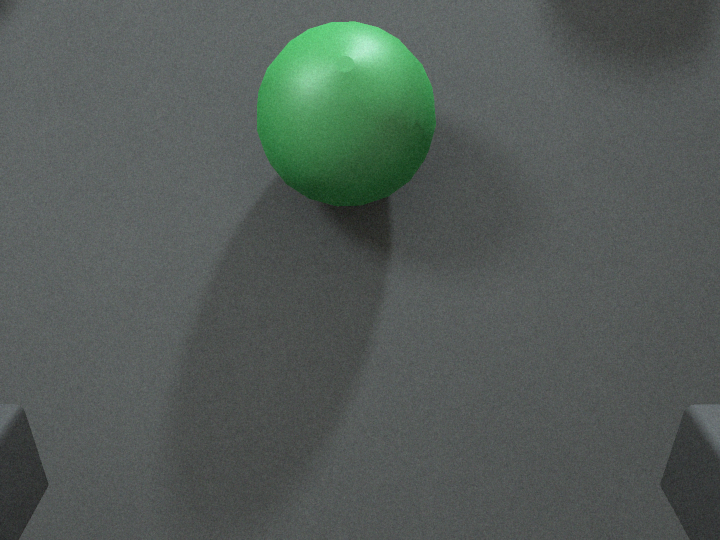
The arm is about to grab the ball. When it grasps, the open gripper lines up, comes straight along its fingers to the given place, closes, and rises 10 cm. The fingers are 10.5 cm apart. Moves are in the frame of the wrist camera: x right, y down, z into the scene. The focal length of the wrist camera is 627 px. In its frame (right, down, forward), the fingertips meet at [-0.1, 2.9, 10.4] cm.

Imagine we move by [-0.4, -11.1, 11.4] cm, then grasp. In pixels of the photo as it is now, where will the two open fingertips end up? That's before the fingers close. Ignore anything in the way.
[195, 34] and [497, 35]

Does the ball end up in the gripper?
No.
